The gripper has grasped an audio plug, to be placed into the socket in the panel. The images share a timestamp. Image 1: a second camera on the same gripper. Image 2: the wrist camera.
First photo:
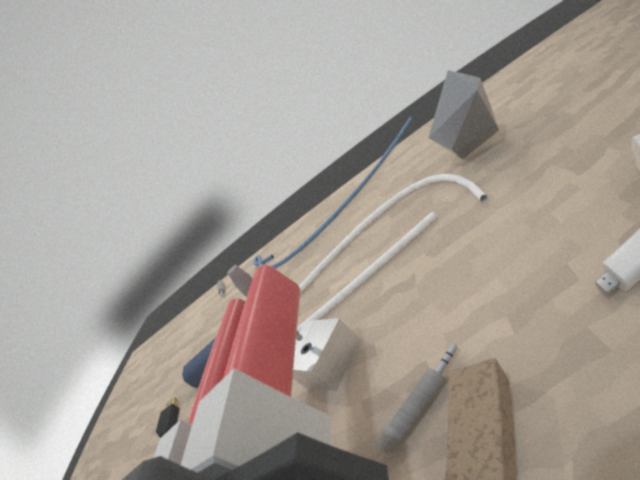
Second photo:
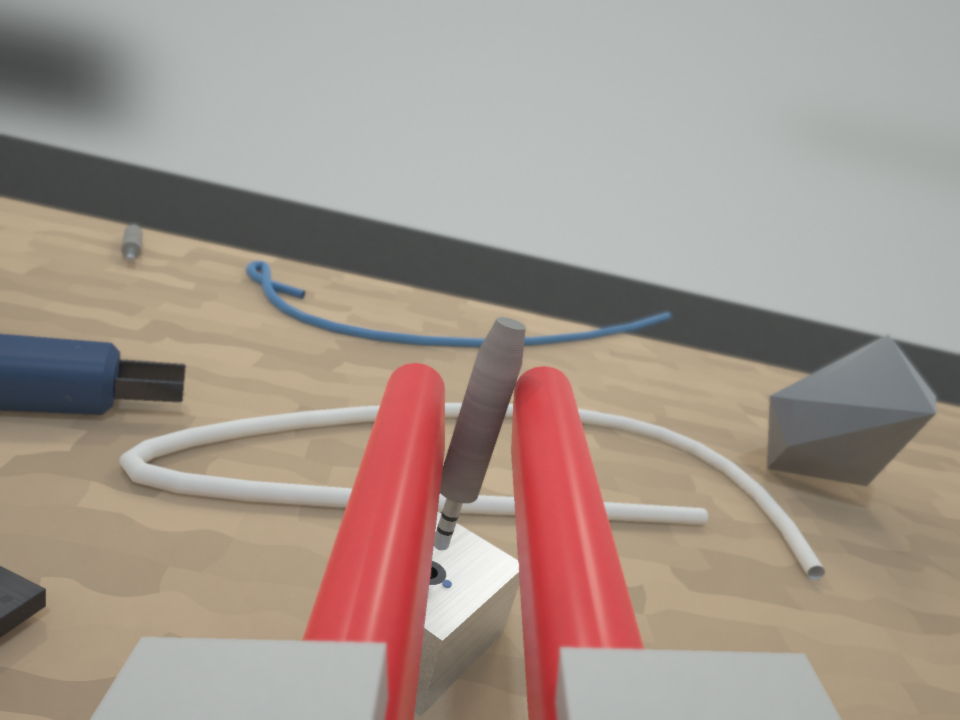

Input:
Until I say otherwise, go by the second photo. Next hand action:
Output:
Swing the audio plug's back end 2° left, pivoting on its tip. Shift the audio plug 1.0 mm left and 1.8 mm closer to the camera. Then push it straight in.
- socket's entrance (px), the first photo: (306, 348)
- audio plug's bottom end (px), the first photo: (300, 339)
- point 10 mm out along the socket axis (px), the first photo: (293, 337)
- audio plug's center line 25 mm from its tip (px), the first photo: (268, 307)
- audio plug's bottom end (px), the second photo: (439, 546)
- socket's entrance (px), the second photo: (428, 572)
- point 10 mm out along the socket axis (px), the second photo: (438, 533)
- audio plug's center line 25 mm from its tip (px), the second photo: (472, 443)
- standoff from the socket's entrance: 5.6 mm
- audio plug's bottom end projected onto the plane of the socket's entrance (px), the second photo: (434, 568)
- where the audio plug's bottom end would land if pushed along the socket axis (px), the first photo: (308, 345)
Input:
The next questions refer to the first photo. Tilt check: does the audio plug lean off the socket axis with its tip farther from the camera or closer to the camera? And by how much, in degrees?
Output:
1° farther
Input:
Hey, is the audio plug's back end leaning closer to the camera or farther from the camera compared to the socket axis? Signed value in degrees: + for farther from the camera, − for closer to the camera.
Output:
-1
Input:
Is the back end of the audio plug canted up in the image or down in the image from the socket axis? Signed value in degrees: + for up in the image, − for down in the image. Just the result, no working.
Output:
2
